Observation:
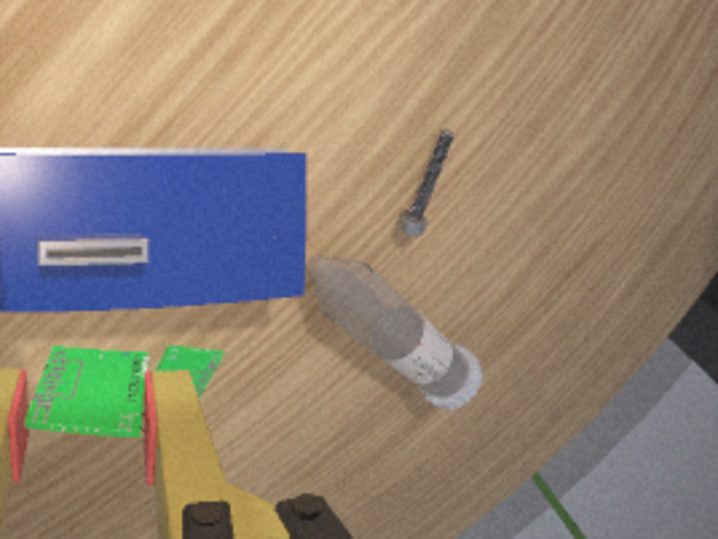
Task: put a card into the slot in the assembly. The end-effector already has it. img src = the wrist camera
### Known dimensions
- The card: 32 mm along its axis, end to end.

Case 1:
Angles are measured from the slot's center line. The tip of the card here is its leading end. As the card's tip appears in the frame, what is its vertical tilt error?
Tip tilted up

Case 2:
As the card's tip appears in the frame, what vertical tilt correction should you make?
Tip tilted down

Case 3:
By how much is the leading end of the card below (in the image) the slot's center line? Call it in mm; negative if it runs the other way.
+25.0

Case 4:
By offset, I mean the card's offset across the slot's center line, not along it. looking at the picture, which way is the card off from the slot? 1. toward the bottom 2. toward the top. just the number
1

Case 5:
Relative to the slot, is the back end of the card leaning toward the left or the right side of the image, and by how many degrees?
Toward the left side, 15.8 degrees

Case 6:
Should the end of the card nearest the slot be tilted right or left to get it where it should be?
left

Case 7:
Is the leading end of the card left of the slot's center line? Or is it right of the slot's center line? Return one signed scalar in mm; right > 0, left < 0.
+0.7

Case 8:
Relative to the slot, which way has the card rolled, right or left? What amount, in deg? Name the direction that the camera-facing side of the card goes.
0.0°
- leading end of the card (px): x=100, y=352
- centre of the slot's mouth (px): x=94, y=252
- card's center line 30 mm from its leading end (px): x=83, y=424

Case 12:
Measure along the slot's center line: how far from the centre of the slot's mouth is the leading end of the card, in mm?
Hard to tell from nearly end-on: about 2 to 19 mm. A side view would help.
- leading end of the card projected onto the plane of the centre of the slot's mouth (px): x=97, y=347
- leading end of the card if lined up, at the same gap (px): x=97, y=255
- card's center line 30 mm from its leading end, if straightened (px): x=124, y=395
